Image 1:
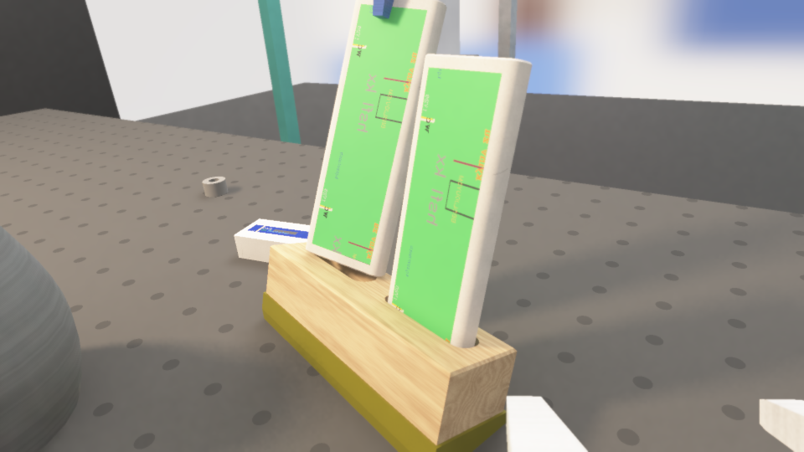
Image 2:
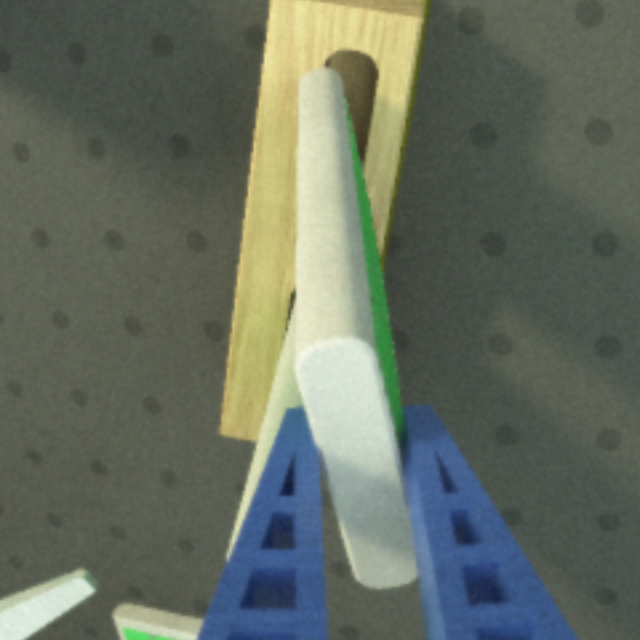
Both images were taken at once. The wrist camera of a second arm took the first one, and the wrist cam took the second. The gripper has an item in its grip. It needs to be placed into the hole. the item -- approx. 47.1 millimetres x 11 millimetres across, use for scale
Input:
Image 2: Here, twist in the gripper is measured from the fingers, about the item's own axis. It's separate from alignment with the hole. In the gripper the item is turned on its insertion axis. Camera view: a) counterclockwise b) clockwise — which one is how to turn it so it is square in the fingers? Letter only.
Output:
b

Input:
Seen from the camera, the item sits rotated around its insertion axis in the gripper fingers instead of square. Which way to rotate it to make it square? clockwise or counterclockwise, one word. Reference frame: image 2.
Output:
clockwise

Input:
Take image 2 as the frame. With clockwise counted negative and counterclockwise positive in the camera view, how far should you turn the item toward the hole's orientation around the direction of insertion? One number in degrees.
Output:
-21°

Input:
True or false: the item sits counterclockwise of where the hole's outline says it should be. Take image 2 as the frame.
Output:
True.

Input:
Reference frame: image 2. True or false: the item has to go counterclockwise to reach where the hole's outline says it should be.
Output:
False.

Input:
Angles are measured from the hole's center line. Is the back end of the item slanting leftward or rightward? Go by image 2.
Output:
It slants rightward.

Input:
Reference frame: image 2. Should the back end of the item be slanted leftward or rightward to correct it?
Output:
It should be slanted leftward.

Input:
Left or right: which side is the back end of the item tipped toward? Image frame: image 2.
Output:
Right

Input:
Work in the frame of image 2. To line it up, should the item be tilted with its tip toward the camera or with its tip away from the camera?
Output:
Tilt it 2° with its tip toward the camera.

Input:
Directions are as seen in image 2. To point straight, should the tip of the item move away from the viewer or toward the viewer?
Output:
toward

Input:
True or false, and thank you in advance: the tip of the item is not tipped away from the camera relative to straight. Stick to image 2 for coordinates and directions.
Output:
False

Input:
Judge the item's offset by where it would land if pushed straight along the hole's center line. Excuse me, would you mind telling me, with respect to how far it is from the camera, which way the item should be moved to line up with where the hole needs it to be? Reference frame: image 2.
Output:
Nearer the camera

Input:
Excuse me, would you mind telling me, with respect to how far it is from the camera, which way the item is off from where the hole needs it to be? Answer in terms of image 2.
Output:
Too far from the camera

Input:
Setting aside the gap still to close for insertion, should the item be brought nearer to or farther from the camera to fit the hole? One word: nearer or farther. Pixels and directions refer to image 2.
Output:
nearer
